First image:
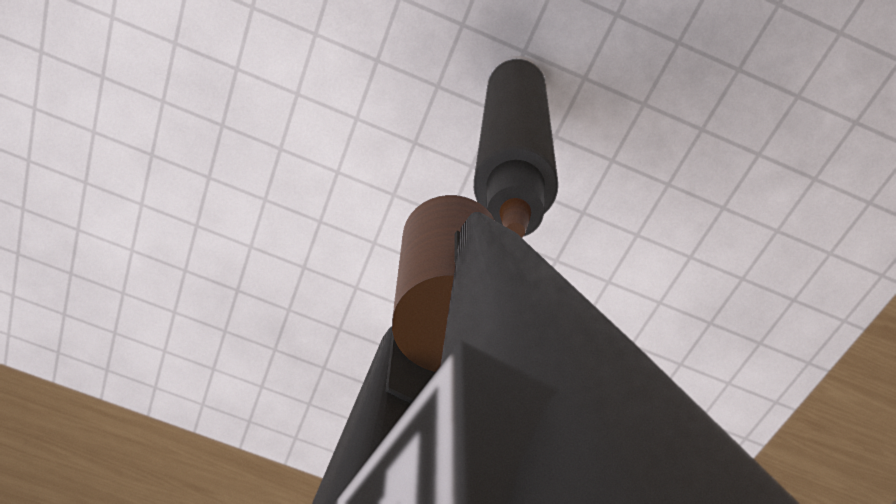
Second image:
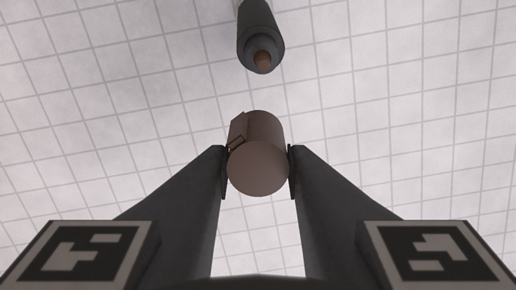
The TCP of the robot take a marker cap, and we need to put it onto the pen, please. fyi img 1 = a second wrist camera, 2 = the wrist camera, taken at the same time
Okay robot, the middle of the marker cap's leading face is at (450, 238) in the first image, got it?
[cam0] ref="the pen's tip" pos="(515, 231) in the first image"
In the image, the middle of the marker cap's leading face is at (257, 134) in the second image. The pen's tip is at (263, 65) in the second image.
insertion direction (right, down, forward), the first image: [0.09, -0.47, 0.88]
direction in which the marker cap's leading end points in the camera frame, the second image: [0.00, -0.38, 0.92]
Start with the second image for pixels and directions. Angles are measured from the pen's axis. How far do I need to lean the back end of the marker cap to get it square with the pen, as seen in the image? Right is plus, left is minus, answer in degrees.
1.6°
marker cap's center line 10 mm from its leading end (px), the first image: (450, 263)
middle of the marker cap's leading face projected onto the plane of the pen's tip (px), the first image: (461, 182)
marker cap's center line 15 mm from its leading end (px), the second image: (257, 150)
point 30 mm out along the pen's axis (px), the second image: (268, 90)
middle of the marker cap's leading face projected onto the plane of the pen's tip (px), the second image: (255, 105)
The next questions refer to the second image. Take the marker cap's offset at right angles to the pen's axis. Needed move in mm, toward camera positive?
16.9 mm
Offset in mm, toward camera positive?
-16.9 mm
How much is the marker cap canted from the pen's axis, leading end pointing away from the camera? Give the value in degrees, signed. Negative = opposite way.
4.7
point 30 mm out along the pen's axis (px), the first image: (514, 298)
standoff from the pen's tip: 28.5 mm
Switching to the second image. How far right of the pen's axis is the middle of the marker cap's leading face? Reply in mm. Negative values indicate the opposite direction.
-5.6
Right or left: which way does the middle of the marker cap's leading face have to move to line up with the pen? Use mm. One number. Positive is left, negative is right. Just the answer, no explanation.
-5.6
